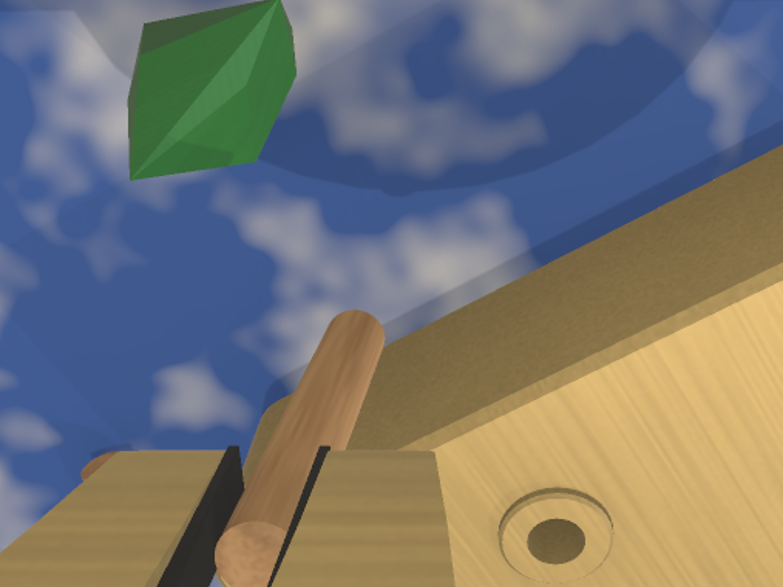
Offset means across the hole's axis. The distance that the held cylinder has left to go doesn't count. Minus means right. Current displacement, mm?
21.5 mm

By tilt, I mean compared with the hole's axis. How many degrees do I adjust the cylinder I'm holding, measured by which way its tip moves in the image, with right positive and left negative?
-2.3°

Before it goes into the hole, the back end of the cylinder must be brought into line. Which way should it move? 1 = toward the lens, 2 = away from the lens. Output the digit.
2

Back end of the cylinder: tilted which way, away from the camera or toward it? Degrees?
Toward the camera, 7.9°

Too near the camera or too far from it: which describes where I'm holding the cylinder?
Too near the camera.

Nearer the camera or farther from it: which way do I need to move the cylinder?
Farther from it.

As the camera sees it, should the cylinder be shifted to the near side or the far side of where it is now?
the far side
